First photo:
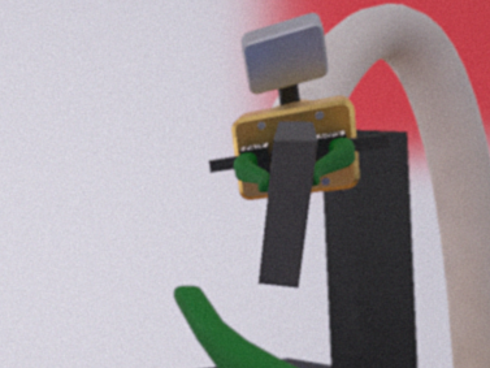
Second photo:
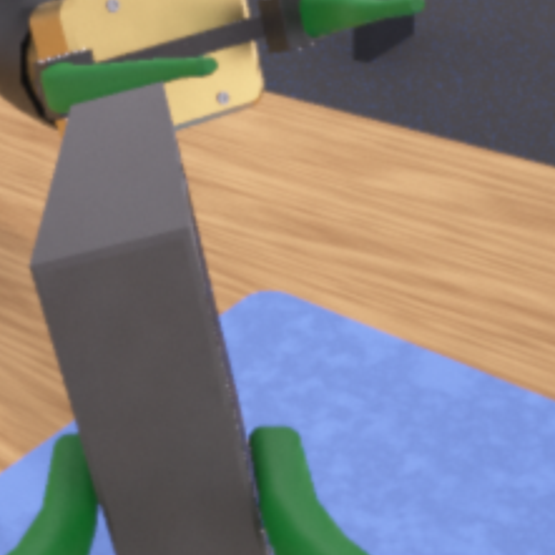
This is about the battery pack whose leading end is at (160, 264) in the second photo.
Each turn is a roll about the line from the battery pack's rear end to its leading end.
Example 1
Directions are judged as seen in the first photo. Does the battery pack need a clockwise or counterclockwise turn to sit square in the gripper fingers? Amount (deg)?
11 deg counterclockwise

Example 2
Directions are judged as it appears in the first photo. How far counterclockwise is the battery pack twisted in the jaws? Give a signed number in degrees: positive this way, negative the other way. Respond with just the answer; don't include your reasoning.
-11

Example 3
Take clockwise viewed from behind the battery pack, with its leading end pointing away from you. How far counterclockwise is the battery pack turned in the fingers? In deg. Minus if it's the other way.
11
